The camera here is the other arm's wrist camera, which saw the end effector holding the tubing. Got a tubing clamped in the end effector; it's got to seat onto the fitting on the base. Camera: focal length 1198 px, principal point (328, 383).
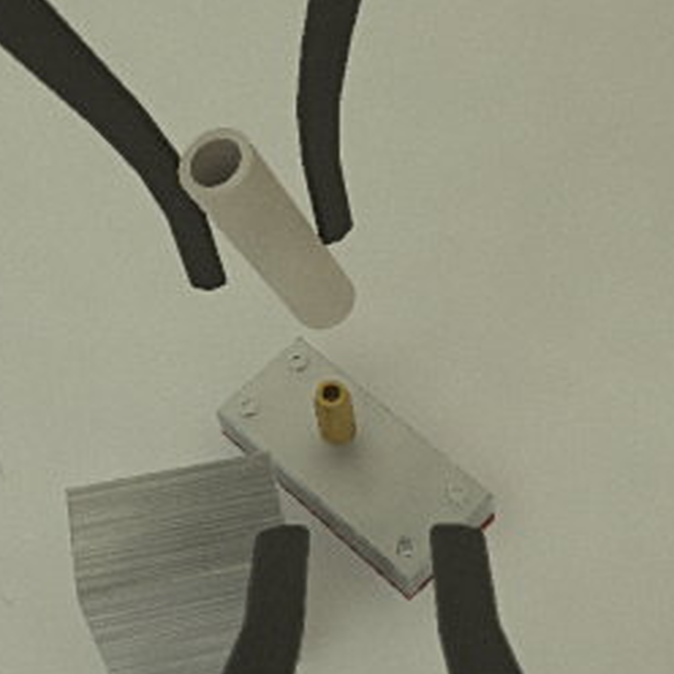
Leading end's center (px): (324, 300)
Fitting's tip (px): (331, 393)
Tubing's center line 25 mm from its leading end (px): (277, 240)
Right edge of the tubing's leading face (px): (355, 290)
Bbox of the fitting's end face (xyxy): [316, 379, 346, 406]
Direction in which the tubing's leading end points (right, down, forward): [0.33, 0.37, 0.87]
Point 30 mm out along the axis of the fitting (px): (317, 317)
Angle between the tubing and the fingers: 19 degrees
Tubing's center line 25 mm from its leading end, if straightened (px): (311, 222)
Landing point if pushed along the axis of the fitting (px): (338, 379)
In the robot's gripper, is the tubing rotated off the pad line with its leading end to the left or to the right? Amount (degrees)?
16 degrees right
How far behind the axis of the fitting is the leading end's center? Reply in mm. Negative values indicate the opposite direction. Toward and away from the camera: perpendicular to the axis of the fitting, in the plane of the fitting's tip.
+3.1
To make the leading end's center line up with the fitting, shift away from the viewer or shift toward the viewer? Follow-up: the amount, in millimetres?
3.1 mm toward
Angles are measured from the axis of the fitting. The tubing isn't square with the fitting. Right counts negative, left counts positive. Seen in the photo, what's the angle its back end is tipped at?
15°
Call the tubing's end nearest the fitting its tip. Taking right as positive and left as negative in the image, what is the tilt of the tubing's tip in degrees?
15°
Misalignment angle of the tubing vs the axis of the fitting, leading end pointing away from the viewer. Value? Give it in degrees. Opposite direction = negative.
+4
